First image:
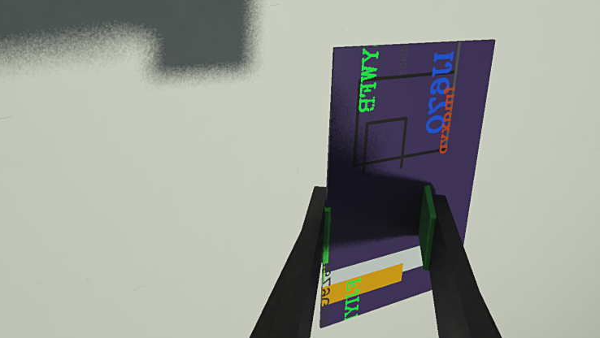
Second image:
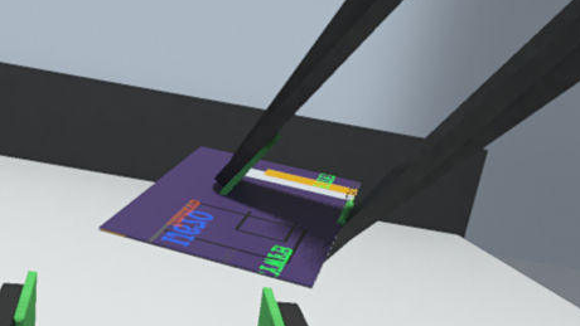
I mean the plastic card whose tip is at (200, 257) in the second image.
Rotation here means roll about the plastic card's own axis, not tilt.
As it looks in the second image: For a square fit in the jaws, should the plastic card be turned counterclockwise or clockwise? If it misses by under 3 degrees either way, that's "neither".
Clockwise
